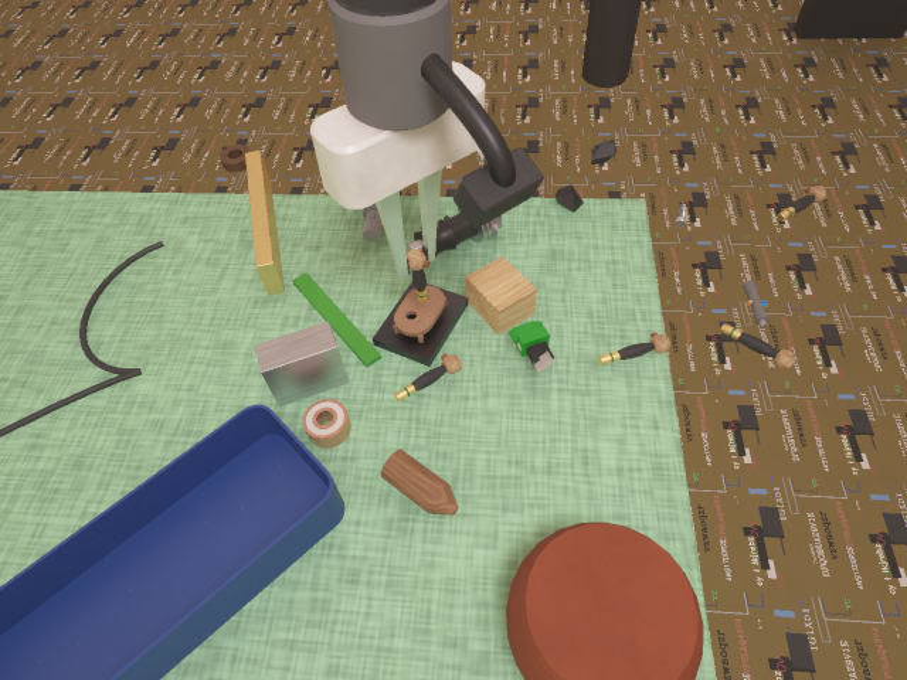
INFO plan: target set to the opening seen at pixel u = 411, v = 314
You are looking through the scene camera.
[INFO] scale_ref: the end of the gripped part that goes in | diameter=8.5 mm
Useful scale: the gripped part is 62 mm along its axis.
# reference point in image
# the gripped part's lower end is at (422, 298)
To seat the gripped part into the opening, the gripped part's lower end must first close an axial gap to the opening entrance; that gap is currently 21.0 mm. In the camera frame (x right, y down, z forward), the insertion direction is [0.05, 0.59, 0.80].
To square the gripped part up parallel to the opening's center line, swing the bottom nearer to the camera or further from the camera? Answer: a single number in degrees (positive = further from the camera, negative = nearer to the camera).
-7

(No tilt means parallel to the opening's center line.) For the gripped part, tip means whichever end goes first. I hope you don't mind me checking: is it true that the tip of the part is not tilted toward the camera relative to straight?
Yes

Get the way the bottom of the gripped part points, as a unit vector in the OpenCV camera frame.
[0.06, 0.48, 0.87]

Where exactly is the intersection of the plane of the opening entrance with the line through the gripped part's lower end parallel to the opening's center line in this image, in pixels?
(425, 314)
